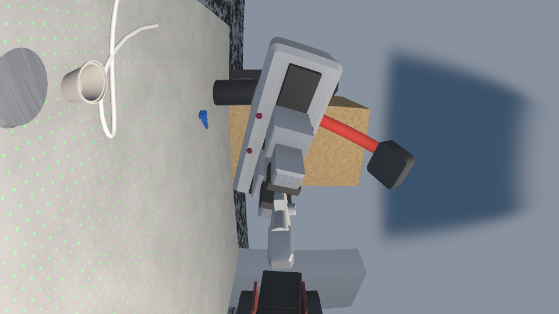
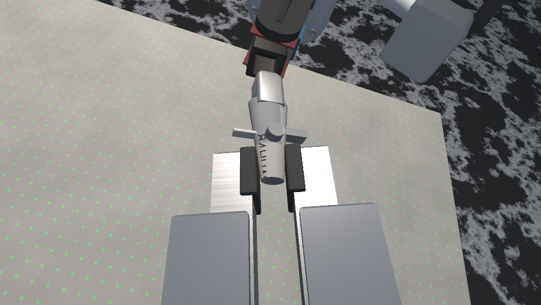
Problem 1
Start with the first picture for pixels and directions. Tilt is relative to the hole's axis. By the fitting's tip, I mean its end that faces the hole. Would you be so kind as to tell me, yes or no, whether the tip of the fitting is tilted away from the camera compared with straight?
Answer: Yes
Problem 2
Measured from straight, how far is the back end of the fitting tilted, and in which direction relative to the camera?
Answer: 8.2°, toward the camera
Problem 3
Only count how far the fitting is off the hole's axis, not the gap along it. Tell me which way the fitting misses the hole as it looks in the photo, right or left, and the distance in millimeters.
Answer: Left, 1.4 millimeters
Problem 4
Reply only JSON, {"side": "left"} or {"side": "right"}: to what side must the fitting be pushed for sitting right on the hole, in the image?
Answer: {"side": "right"}
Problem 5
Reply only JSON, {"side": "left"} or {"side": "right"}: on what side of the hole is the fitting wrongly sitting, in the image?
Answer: {"side": "left"}
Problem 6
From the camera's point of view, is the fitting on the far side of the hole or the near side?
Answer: The near side
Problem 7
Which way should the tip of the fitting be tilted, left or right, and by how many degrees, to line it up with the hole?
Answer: Left, 5.5 degrees
